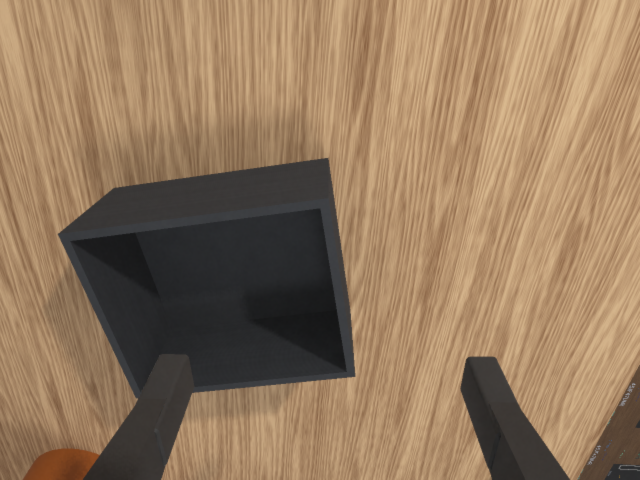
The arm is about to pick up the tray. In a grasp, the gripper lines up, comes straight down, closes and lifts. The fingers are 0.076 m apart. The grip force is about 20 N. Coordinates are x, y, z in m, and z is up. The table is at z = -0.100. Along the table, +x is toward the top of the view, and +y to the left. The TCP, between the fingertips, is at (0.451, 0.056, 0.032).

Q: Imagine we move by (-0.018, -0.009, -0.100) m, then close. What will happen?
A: It's held firmly, and lifts cleanly.

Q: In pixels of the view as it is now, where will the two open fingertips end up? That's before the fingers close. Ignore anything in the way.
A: (270, 254) and (421, 255)
